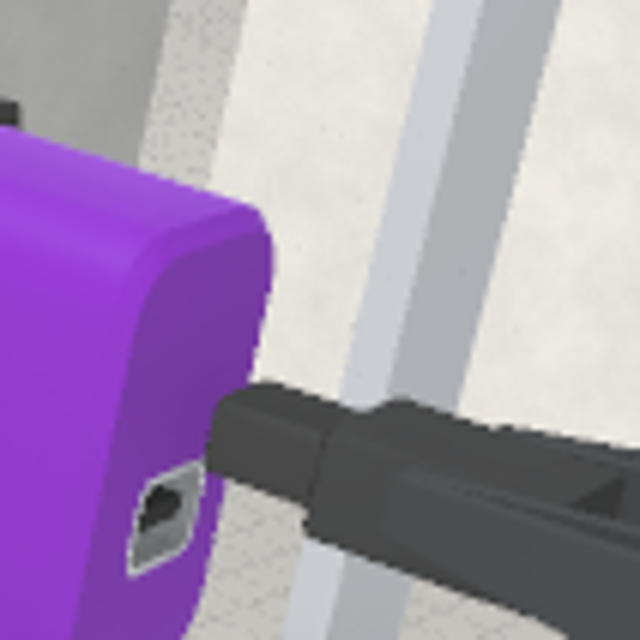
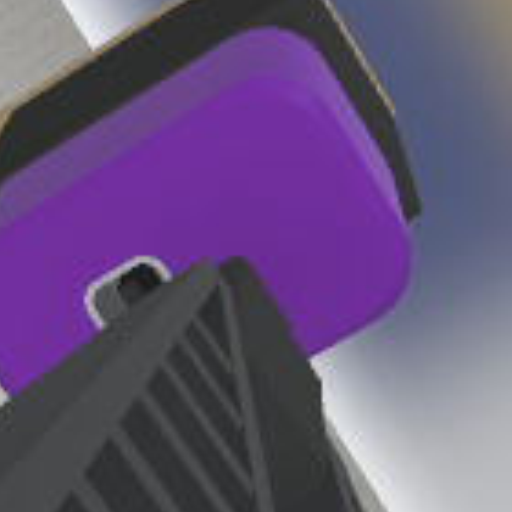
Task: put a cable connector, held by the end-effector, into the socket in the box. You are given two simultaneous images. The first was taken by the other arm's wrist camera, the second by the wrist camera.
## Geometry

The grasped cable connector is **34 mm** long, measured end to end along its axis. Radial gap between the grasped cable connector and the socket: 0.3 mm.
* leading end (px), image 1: x=234, y=424
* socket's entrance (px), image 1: x=166, y=517
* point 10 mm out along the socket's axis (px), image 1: x=261, y=552
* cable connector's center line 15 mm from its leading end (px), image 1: x=380, y=475
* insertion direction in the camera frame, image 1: [-0.83, -0.37, 0.42]
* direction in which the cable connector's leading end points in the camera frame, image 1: [-0.83, -0.37, 0.42]
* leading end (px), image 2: x=239, y=310
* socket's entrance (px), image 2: x=147, y=320
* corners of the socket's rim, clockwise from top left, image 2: x=85, y=296, x=149, y=257, x=208, y=343, x=144, y=381
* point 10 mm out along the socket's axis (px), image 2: x=141, y=352
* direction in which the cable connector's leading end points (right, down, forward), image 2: [0.01, -0.37, 0.93]
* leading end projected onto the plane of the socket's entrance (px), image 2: x=239, y=301
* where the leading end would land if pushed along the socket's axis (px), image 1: x=204, y=413

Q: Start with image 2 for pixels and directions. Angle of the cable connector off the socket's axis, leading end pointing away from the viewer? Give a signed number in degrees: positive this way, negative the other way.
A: 0.0

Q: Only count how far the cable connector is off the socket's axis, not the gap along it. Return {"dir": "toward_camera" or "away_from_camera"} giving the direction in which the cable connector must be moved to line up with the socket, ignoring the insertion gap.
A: {"dir": "away_from_camera"}

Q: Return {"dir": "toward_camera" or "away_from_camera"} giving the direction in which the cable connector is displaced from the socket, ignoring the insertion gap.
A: {"dir": "toward_camera"}
